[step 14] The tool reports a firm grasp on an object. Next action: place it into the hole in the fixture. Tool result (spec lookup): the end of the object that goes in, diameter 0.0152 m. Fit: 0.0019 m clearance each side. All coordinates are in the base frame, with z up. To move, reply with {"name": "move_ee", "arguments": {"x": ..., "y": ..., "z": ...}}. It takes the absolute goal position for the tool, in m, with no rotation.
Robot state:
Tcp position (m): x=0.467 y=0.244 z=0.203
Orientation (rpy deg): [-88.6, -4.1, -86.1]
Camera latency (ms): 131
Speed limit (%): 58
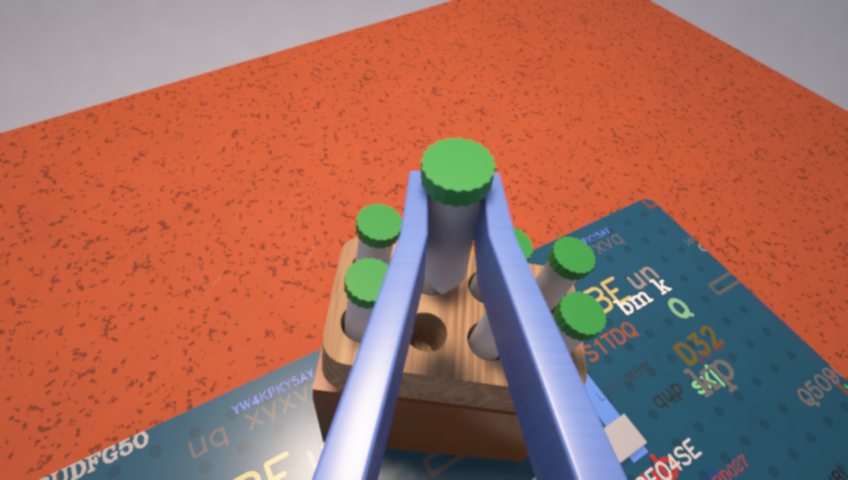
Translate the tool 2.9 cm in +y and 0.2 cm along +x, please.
{"name": "move_ee", "arguments": {"x": 0.469, "y": 0.273, "z": 0.203}}
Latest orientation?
[-88.6, -4.1, -86.1]
